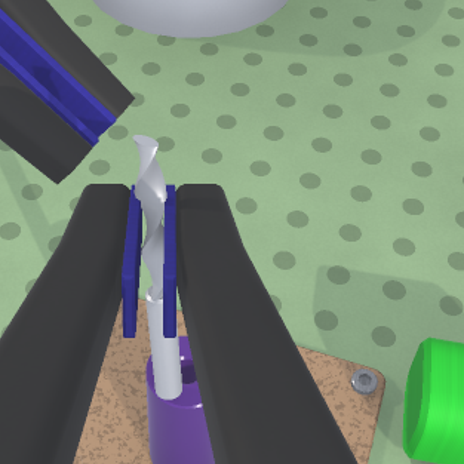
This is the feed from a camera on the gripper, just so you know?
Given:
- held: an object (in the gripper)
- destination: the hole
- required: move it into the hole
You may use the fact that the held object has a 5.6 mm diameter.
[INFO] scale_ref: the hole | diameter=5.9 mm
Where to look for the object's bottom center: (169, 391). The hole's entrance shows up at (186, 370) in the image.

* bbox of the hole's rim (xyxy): [173, 358, 200, 382]
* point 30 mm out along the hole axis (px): (188, 292)

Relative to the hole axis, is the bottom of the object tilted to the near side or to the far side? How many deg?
near side, 14.5°
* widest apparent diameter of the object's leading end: 22 px
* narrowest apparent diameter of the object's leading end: 16 px

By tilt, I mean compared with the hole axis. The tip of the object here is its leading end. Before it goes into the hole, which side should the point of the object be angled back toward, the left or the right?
It should be angled back toward the left.
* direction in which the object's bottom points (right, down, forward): [0.06, 0.81, 0.59]
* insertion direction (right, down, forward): [0.00, 0.63, 0.77]

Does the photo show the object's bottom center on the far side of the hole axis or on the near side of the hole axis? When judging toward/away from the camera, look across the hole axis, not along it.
near side
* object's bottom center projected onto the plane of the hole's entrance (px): (169, 394)
